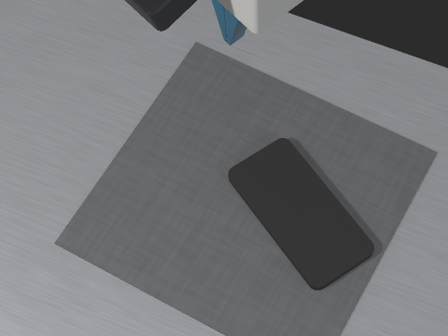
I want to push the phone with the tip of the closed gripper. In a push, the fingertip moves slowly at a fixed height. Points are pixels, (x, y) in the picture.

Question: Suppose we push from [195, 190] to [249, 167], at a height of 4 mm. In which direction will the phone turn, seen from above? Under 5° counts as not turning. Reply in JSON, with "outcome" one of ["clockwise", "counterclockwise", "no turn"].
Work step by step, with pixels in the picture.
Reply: In the picture, it goes mostly right.
The center of mass is at [299, 211].
The push's line passes above the center of mass.
Pushing right, above the center of mass, turns it clockwise.
Answer: {"outcome": "clockwise"}
